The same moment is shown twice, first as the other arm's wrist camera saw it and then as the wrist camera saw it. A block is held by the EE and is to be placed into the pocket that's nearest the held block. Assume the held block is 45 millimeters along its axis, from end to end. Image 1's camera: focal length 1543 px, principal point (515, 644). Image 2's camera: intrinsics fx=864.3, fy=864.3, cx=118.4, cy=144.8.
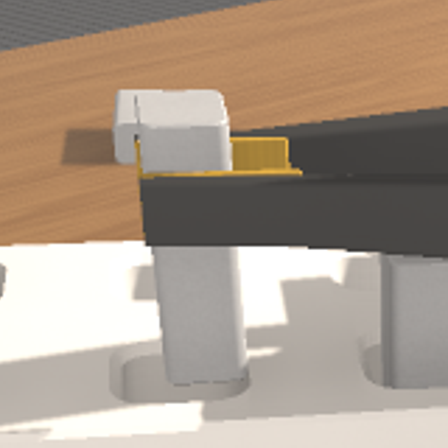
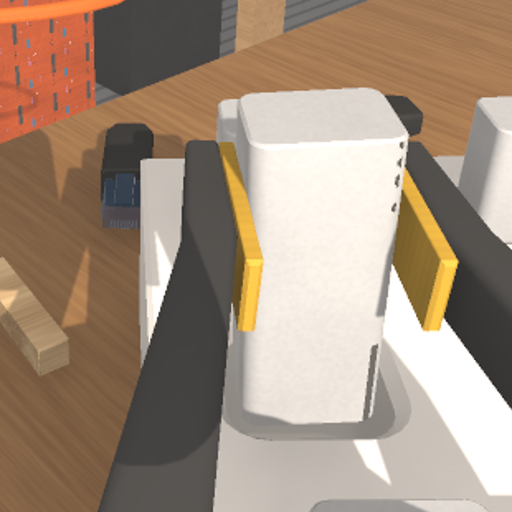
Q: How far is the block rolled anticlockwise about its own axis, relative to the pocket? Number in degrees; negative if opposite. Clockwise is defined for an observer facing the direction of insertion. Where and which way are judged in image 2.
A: 1
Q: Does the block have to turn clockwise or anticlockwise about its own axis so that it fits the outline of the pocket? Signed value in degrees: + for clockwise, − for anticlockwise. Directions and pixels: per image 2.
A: 1
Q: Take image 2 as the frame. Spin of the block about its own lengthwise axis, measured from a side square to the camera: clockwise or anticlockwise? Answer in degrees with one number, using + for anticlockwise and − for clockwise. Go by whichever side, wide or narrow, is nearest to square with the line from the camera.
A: 14
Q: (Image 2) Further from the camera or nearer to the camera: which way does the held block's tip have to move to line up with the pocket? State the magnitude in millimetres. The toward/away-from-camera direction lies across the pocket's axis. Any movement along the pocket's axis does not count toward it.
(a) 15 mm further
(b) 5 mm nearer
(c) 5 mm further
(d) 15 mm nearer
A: c
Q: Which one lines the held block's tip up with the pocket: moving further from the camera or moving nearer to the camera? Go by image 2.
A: Further
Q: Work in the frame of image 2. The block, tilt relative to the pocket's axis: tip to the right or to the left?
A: Right
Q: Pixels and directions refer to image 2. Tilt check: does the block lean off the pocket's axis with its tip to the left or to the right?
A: Right
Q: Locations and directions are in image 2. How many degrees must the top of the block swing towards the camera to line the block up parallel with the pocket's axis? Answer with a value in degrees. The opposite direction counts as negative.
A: 0
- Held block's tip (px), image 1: (204, 361)
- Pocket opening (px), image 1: (179, 369)
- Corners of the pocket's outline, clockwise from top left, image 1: (120, 346), (232, 340), (241, 394), (121, 401)
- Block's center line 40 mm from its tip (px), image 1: (183, 137)
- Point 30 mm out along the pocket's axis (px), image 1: (164, 205)
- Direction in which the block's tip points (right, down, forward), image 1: [-0.03, 0.81, 0.58]
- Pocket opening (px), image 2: (305, 376)
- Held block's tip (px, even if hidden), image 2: (299, 388)
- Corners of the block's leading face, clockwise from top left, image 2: (233, 358), (349, 353), (372, 420), (245, 426)
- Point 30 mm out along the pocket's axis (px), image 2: (327, 213)
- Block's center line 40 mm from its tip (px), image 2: (316, 150)
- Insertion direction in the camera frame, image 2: [0.01, 0.87, 0.50]
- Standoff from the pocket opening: 2 mm
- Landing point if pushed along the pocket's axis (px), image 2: (298, 399)
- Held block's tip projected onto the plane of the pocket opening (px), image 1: (205, 372)
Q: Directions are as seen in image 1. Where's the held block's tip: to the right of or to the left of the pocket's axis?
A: Right
